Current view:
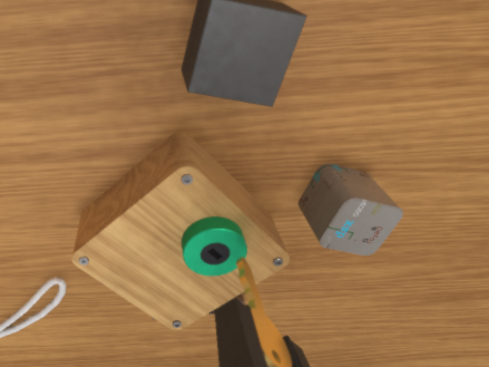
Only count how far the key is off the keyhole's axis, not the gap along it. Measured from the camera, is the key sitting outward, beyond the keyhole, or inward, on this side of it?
Inward
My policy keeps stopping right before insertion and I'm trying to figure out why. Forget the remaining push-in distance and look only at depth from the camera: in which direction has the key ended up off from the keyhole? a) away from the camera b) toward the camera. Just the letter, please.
b
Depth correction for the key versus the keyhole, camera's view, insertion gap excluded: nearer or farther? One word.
farther
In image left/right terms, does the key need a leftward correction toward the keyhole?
Yes
